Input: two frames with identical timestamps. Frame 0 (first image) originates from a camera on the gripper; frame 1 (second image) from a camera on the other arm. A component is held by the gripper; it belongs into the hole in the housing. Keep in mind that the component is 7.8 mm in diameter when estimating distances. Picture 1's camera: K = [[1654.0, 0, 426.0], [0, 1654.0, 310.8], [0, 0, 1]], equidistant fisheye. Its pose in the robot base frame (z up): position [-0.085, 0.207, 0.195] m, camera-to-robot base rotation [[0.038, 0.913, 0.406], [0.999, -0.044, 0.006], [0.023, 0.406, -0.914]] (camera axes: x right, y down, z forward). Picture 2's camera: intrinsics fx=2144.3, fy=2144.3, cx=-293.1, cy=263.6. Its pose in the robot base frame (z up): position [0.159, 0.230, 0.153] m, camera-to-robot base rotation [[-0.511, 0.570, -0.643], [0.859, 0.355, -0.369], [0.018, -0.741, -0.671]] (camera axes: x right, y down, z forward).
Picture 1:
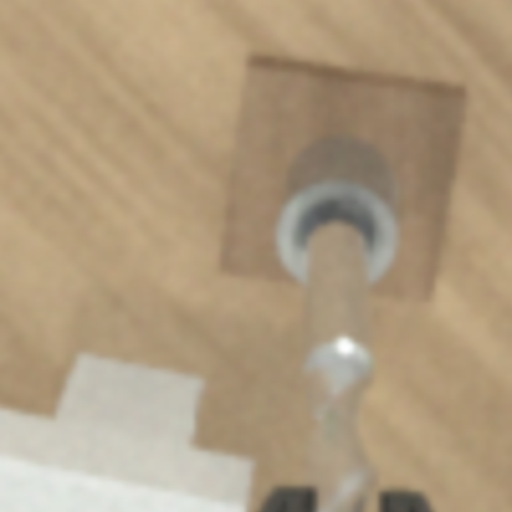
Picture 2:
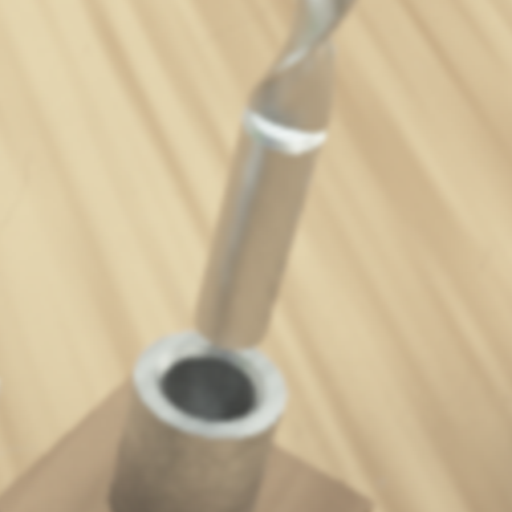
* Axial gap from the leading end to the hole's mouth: 7 mm
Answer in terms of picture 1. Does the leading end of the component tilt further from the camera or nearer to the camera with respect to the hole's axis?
Nearer
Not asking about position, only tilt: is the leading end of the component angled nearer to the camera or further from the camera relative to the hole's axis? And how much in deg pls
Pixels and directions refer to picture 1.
6° nearer
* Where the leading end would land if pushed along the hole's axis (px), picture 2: (217, 375)
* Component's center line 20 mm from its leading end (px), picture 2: (265, 194)
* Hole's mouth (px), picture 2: (210, 382)
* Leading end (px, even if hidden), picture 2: (229, 326)
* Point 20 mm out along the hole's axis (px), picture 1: (332, 298)
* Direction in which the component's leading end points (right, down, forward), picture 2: [0.01, 0.66, 0.75]
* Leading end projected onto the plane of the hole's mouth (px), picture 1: (337, 227)
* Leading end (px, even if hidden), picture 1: (336, 247)
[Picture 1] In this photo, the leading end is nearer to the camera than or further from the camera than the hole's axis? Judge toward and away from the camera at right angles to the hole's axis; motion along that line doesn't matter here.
Nearer
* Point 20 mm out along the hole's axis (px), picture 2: (245, 241)
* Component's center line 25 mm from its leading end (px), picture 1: (339, 349)
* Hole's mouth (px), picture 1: (336, 238)
